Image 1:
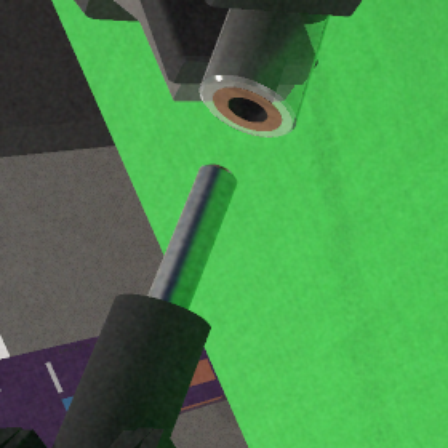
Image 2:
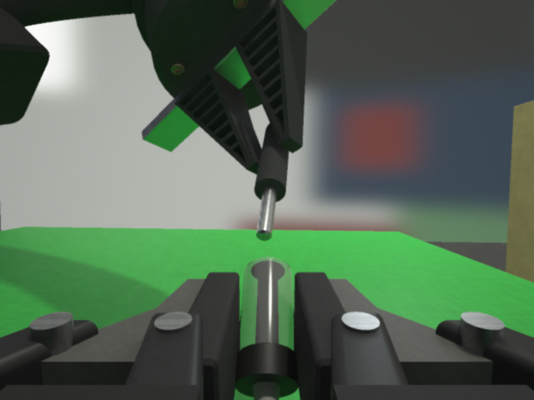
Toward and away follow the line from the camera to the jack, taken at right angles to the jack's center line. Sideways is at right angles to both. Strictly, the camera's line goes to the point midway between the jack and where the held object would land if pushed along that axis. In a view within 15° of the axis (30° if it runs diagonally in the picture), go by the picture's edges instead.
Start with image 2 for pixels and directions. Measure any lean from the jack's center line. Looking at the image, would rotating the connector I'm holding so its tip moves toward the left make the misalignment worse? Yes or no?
Yes
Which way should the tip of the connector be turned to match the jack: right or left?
Right
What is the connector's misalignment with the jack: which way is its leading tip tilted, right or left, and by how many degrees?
Left, 5 degrees
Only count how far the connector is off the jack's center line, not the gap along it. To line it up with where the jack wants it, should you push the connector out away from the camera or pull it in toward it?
Push out
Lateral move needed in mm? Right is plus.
1.2 mm
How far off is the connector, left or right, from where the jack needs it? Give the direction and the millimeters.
1.2 mm left
